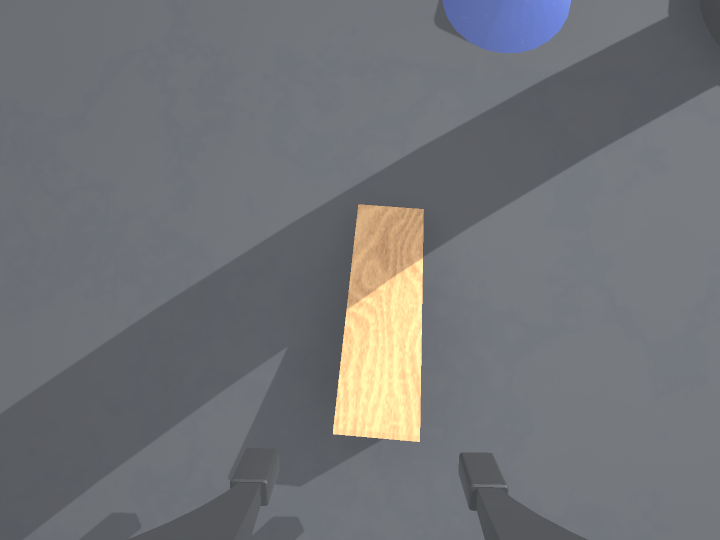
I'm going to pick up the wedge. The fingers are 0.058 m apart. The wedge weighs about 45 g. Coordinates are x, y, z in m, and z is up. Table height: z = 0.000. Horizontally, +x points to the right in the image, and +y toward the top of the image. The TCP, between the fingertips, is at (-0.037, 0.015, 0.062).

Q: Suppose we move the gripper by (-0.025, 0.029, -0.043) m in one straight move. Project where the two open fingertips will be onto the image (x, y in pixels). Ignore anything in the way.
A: (241, 365) and (377, 367)

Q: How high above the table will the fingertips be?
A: 0.019 m

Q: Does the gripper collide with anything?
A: Yes
